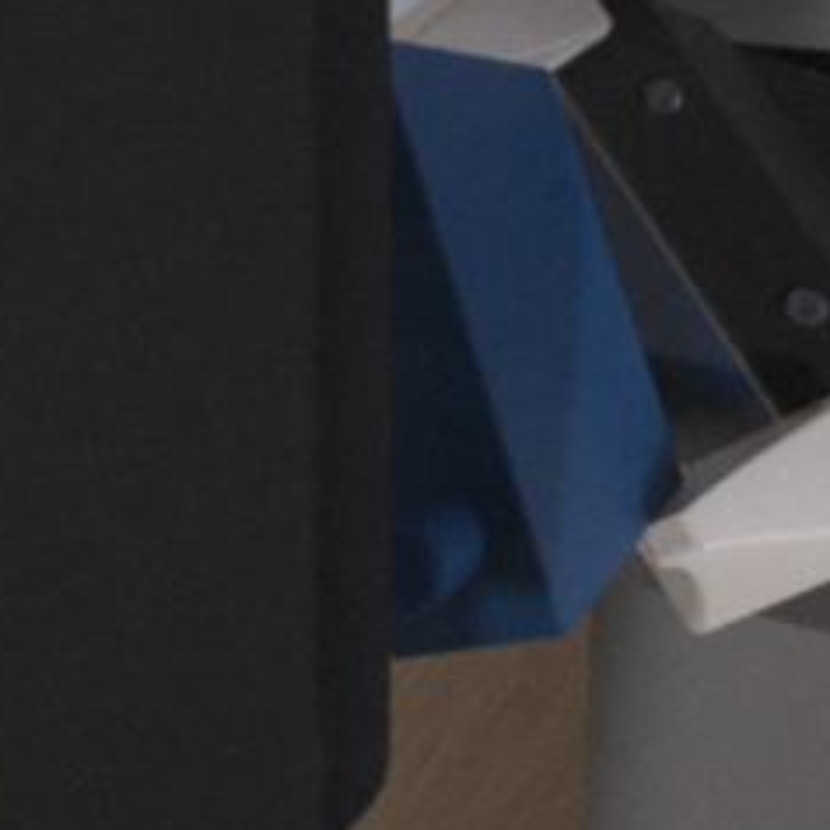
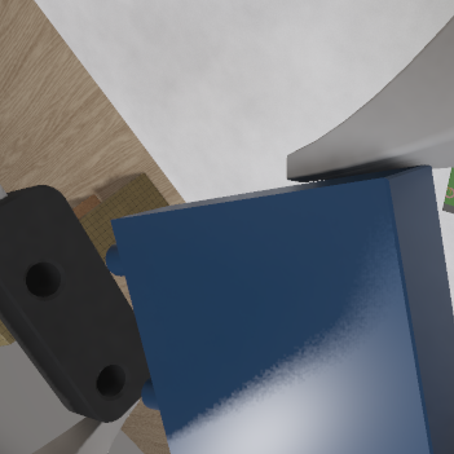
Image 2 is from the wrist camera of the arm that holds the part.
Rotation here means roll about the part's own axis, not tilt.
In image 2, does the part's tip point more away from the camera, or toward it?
away
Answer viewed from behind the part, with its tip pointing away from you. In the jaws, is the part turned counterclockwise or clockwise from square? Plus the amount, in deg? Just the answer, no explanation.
15° counterclockwise
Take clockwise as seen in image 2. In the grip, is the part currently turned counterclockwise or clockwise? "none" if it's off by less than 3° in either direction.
counterclockwise
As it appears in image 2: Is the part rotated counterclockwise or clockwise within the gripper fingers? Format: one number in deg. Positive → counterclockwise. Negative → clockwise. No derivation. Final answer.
15
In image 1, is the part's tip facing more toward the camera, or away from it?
toward
